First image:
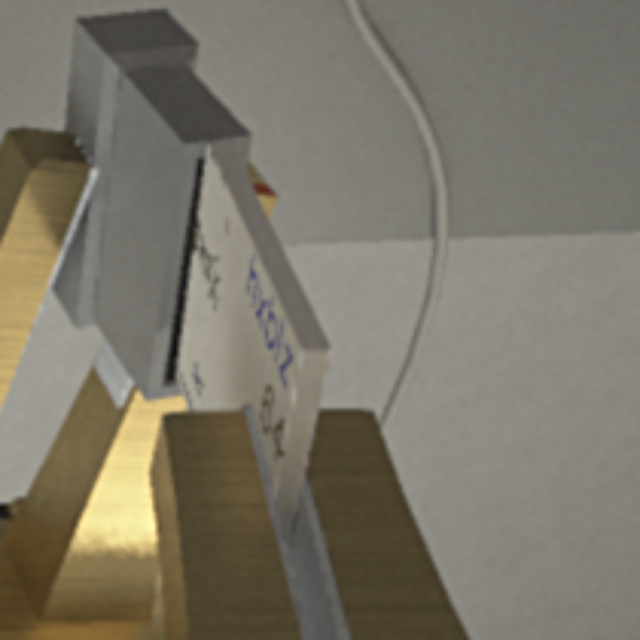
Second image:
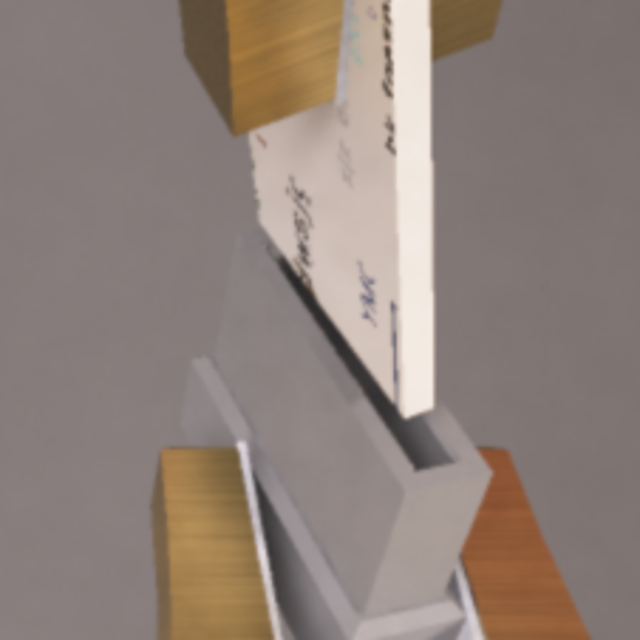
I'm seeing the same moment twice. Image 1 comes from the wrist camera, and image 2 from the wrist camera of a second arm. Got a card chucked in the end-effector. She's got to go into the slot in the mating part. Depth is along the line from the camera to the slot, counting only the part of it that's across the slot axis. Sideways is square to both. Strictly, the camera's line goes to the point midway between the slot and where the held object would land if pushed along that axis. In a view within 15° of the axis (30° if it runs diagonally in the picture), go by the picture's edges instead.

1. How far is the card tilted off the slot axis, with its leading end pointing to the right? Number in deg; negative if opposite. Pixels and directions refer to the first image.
9
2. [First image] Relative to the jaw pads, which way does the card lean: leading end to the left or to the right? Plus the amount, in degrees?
0°
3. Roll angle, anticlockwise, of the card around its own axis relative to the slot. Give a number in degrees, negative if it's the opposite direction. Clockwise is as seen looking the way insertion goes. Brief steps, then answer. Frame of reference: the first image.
Across its leading end, its midline runs from [190, 265] to [214, 264]
Matched to the slot, that would run from [190, 265] to [214, 264]
So it's rolled about 0°
So: 0
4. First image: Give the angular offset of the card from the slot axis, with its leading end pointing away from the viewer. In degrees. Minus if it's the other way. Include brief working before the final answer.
Leading end at [202, 264]
30 mm back along its center line: [283, 470]
If it were straight, that would be at [368, 480]
The difference has a component of 48.0 px toward the viewer
At about 8.46 px/mm, that's 48.0 / 8.46 = 5.7 mm
Its rear end leans asin(5.7 / 30) = 11° that way, so its leading end points away from the viewer
So: 11
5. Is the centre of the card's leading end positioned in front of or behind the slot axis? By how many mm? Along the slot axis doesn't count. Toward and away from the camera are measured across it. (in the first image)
in front, 2.0 mm
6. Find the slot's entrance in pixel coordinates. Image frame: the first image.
[196, 276]
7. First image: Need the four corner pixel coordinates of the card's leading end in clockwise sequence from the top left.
[207, 143], [231, 143], [198, 374], [176, 374]
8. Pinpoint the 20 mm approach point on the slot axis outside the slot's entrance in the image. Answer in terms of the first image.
[297, 409]
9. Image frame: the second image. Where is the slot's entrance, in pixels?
[353, 342]
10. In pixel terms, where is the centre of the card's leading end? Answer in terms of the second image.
[339, 308]
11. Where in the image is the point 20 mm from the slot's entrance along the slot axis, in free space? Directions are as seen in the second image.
[417, 106]
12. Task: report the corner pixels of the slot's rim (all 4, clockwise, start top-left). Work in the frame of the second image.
[266, 242], [299, 236], [455, 458], [417, 467]
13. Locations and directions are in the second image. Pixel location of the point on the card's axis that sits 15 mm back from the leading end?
[326, 142]
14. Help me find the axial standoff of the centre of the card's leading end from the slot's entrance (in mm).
1.4 mm
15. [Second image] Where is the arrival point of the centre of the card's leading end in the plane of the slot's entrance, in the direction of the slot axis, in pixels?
[335, 323]
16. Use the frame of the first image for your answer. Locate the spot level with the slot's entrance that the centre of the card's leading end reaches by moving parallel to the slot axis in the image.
[196, 256]
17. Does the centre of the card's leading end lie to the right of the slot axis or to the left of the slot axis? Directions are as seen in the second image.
left
